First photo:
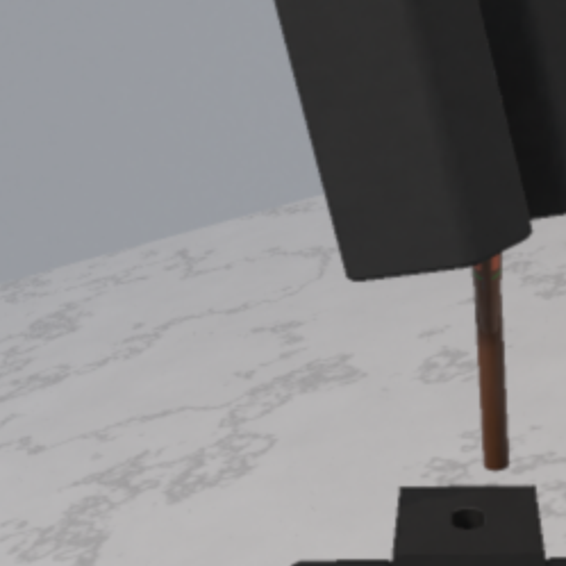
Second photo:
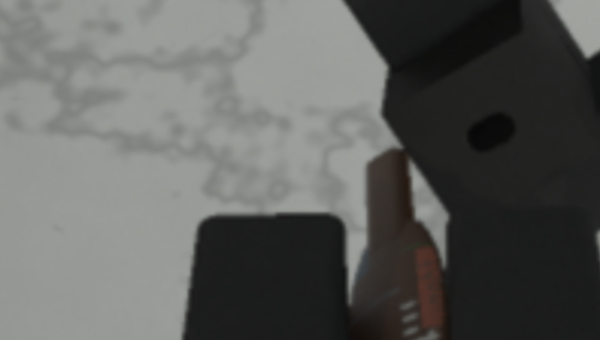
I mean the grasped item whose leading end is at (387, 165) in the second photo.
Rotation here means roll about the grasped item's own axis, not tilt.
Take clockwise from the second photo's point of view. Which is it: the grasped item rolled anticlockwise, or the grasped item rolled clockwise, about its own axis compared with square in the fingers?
anticlockwise
